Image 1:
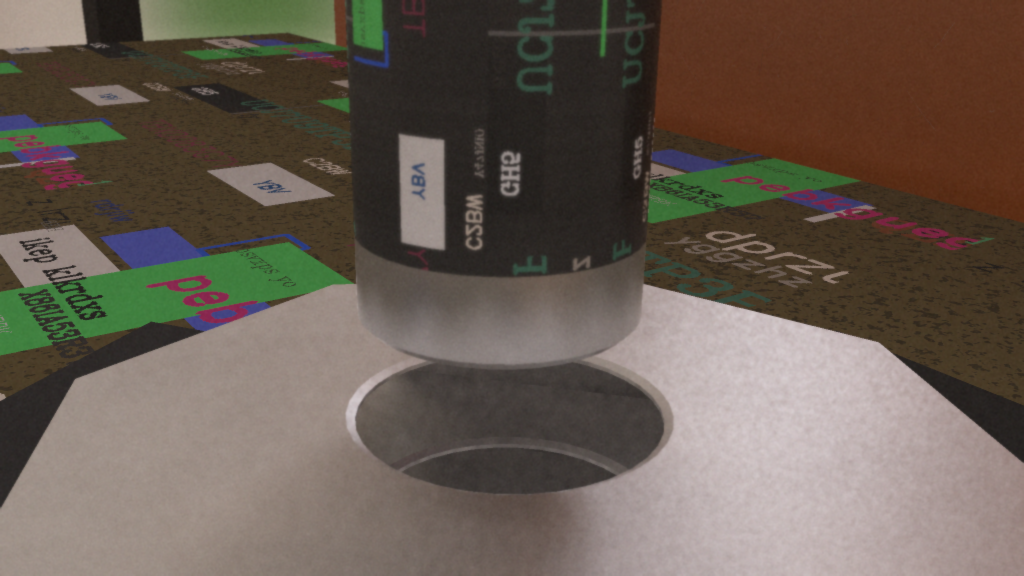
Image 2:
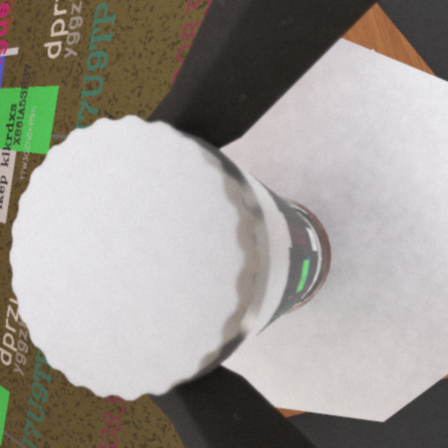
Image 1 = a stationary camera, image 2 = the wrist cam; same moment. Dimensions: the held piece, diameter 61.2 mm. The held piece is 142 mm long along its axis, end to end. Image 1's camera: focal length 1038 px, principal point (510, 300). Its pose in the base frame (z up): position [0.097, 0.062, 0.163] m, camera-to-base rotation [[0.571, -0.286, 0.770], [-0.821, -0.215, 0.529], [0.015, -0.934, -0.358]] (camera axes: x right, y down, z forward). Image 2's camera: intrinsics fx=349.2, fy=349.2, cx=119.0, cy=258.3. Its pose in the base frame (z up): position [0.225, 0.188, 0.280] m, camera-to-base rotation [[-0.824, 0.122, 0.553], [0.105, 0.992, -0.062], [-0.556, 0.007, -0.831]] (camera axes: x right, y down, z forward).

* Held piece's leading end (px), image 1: (499, 314)
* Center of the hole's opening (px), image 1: (510, 408)
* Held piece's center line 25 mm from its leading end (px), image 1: (501, 203)
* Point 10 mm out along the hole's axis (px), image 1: (510, 368)
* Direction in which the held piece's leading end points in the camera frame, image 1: [-0.02, 0.93, 0.36]
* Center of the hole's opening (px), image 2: (260, 256)
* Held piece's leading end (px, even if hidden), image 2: (257, 256)
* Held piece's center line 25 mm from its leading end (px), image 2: (245, 256)
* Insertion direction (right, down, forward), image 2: [0.56, -0.01, 0.83]
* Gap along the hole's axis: 24 mm
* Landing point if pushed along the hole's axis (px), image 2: (266, 256)
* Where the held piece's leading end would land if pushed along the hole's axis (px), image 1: (498, 413)
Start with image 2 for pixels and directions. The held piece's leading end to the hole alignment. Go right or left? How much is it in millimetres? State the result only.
3 mm left
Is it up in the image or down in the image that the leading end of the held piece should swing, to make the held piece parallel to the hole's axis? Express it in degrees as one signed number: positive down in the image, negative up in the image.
0.0
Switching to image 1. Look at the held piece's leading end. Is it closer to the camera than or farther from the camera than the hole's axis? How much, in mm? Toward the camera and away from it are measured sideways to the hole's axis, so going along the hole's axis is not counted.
2 mm closer
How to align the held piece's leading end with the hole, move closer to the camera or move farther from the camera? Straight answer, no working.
Farther
